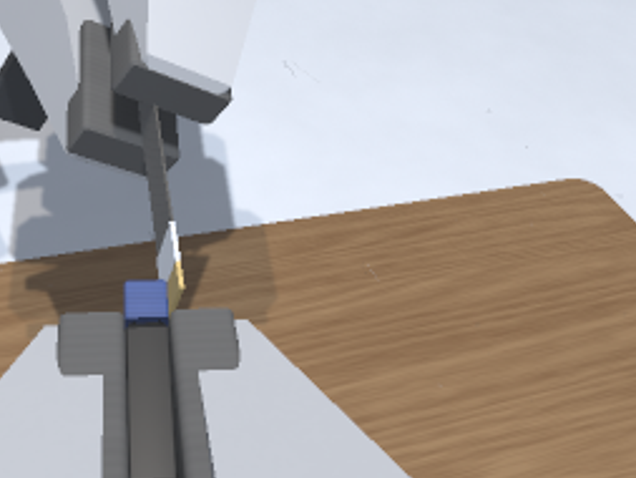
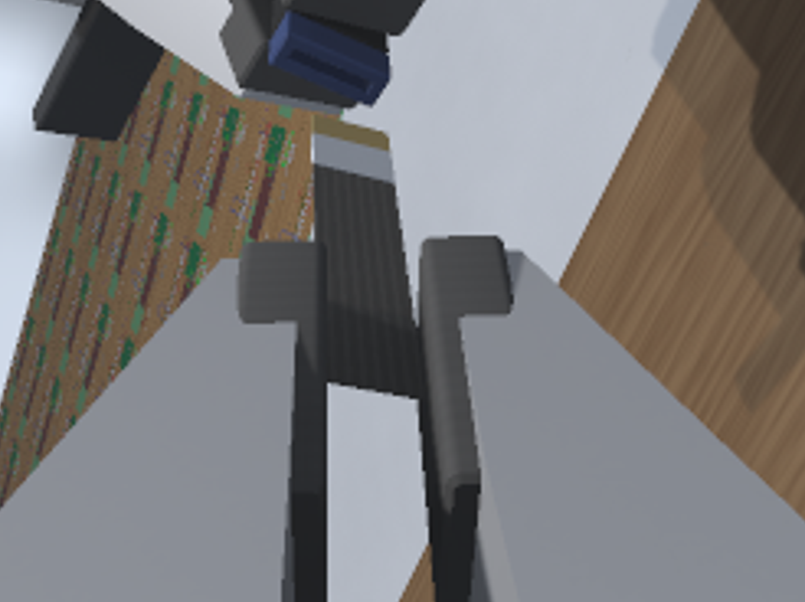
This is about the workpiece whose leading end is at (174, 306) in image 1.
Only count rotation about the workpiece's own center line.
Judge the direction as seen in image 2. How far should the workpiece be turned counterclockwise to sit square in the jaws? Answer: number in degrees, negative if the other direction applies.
19
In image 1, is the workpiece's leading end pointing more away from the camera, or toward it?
toward
